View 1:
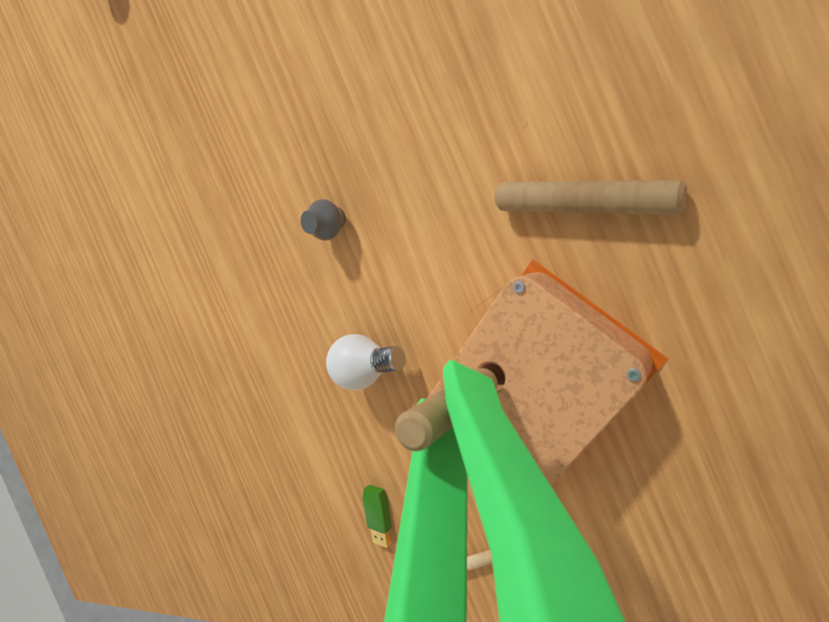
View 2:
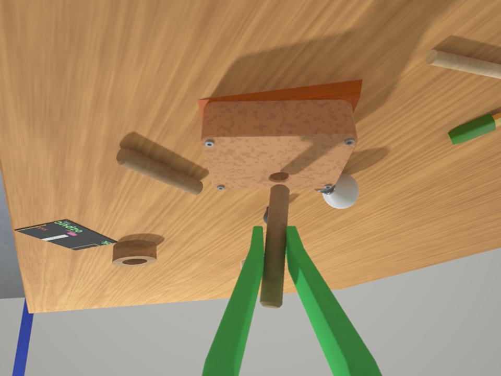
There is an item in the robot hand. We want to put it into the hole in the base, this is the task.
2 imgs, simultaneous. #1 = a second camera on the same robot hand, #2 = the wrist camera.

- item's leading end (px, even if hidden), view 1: (484, 381)
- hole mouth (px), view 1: (490, 377)
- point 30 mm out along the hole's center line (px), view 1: (461, 397)
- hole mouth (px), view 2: (279, 177)
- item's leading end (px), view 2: (280, 187)
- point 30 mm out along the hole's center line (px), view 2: (281, 220)
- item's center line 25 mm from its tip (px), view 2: (277, 223)
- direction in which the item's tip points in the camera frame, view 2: [0.11, -0.88, 0.46]
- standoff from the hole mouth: 7.2 mm
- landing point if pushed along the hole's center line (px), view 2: (279, 177)
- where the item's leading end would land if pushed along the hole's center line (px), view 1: (490, 377)

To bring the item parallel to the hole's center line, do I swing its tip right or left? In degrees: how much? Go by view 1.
right, 5.4°

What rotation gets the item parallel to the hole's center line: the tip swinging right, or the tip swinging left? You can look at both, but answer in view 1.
right

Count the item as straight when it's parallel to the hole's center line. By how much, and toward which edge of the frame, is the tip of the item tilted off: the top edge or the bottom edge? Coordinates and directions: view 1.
4.3° toward the bottom edge

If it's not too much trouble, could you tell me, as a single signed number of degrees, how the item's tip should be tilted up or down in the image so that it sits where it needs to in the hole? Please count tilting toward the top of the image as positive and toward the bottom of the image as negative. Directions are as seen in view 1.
+4.3°

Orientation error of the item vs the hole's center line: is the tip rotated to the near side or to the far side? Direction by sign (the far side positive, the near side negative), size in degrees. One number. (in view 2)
2.7

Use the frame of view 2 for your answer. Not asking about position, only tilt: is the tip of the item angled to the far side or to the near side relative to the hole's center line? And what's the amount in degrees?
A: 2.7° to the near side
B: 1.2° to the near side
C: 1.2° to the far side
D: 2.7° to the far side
D

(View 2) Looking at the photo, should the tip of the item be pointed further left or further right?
It should be pointed further left.

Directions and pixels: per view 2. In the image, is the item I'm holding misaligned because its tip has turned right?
Yes
